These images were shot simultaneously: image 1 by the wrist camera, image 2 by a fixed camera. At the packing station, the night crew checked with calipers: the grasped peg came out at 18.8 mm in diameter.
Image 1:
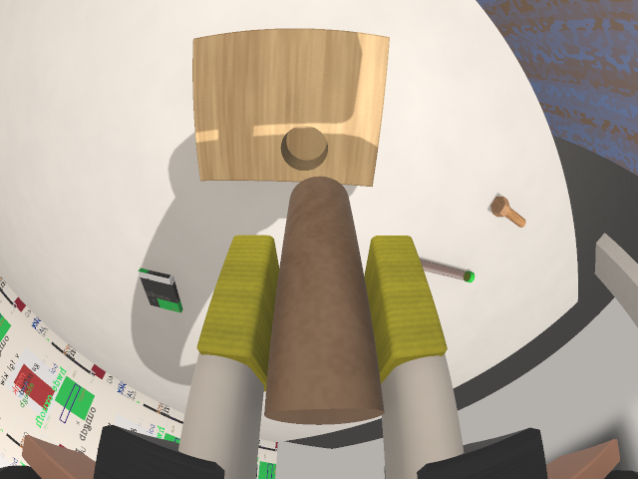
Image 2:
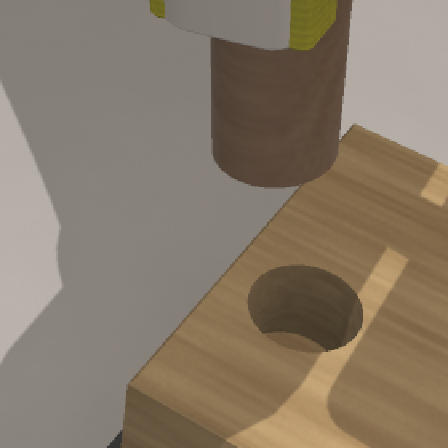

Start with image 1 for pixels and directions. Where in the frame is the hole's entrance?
(304, 148)

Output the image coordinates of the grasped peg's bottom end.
(319, 203)

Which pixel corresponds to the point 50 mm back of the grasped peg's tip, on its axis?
(323, 361)

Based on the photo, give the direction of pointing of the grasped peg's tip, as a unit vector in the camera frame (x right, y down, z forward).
[-0.01, -0.66, 0.76]

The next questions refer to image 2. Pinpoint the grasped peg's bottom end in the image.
(274, 147)

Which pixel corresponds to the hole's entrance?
(305, 307)

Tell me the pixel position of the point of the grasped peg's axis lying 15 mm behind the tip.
(278, 60)

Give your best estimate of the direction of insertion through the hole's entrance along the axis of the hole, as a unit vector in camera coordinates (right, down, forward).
[-0.06, 0.61, 0.79]

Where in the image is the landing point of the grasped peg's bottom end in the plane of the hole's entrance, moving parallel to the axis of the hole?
(239, 308)

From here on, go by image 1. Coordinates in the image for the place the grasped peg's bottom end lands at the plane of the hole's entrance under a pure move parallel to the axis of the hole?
(319, 169)

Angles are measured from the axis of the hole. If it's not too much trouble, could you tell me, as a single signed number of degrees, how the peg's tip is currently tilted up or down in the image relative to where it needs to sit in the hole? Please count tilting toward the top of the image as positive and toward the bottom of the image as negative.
+8°

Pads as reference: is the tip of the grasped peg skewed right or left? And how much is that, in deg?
left, 1°

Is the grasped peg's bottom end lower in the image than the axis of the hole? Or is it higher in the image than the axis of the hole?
lower

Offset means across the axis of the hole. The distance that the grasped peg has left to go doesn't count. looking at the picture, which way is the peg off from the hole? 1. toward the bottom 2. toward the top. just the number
1

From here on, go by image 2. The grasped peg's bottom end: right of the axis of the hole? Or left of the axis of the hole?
left

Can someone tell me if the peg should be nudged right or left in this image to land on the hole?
It should be nudged right.
